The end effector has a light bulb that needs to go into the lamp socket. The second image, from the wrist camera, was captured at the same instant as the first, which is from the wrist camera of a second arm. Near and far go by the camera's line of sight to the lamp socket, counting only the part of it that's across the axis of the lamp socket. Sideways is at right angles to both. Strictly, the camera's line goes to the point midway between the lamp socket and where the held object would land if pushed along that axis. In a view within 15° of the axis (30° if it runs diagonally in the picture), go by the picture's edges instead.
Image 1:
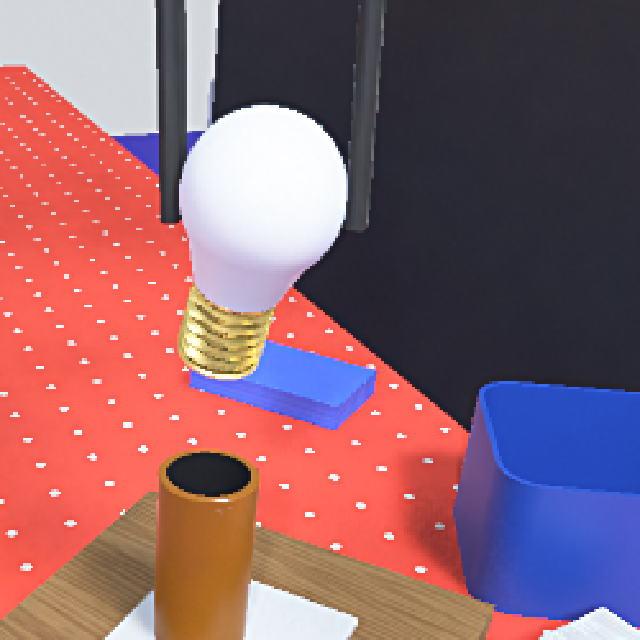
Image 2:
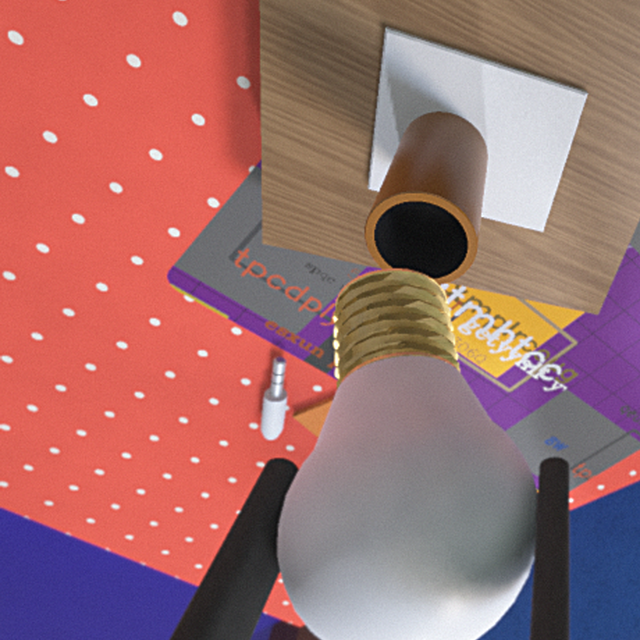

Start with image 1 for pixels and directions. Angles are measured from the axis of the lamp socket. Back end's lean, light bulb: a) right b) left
a

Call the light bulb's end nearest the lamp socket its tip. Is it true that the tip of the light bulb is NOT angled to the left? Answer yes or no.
no

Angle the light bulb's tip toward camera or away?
toward

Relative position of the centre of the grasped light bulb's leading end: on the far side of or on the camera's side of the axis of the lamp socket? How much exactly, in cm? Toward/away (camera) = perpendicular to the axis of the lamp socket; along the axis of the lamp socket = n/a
far side, 0.62 cm
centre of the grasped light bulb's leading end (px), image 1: [216, 354]
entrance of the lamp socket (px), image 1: [208, 473]
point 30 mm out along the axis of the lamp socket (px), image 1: [214, 388]
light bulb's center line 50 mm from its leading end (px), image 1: [258, 210]
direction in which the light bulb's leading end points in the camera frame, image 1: [-0.20, 0.65, 0.73]
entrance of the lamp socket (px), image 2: [421, 242]
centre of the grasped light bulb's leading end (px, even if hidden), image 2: [392, 304]
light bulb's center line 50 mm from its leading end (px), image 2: [414, 499]
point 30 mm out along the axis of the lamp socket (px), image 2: [405, 303]
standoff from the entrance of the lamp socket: 3.85 cm
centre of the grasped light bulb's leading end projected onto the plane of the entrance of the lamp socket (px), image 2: [415, 224]
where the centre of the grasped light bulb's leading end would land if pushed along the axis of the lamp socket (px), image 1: [210, 463]

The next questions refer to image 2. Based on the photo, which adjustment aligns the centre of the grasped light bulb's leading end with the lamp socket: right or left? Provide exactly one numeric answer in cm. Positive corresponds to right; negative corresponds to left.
0.30

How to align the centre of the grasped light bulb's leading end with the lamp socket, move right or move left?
right
